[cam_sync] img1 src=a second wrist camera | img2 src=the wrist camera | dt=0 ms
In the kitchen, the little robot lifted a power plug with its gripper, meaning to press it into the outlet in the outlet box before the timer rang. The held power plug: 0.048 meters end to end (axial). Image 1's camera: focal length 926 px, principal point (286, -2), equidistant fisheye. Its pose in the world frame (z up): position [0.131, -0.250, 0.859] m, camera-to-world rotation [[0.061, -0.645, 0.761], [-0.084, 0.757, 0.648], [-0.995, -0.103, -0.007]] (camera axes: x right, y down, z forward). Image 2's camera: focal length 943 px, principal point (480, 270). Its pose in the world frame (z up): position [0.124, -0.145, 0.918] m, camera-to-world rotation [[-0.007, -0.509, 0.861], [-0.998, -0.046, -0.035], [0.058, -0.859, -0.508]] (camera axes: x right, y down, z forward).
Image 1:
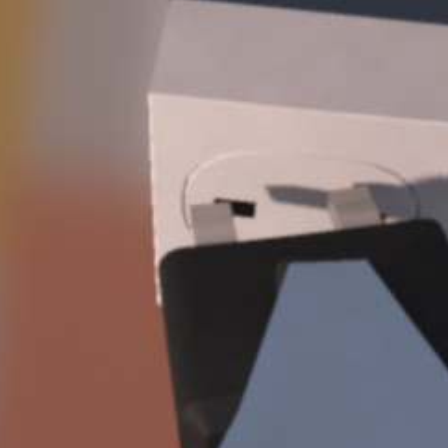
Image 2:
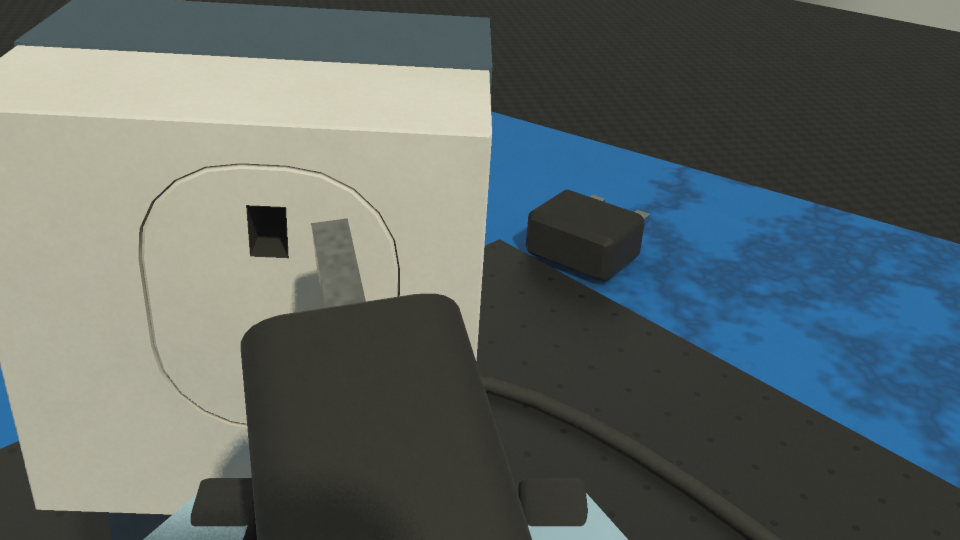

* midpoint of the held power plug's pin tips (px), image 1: (278, 203)
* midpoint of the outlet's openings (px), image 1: (299, 214)
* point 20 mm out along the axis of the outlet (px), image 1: (292, 316)
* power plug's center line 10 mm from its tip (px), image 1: (290, 245)
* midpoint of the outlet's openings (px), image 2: (272, 308)
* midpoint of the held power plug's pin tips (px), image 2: (338, 306)
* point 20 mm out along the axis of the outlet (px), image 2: (238, 409)
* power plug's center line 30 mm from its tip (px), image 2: (380, 523)
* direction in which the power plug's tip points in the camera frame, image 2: [-0.24, -0.69, 0.69]
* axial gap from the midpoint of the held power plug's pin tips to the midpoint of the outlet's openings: 4.8 mm
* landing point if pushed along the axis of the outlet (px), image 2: (343, 285)
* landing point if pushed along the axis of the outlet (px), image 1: (280, 180)
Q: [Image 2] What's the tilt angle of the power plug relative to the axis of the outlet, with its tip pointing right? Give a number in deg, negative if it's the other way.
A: -17
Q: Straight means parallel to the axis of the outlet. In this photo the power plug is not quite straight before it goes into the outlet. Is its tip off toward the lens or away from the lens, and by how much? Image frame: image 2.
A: Toward the lens, 9°
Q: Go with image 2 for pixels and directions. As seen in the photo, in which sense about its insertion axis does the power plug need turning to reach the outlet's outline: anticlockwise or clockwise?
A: clockwise
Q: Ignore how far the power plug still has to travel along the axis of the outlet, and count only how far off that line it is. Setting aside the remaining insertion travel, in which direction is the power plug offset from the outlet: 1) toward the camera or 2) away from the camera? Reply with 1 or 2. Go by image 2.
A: 1
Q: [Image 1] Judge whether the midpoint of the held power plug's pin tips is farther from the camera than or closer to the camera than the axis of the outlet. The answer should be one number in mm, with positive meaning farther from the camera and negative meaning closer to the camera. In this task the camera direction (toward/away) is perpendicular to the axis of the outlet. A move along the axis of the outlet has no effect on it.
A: -9.1
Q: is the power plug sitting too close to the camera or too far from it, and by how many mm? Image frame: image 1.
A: too close to the camera, 9.1 mm
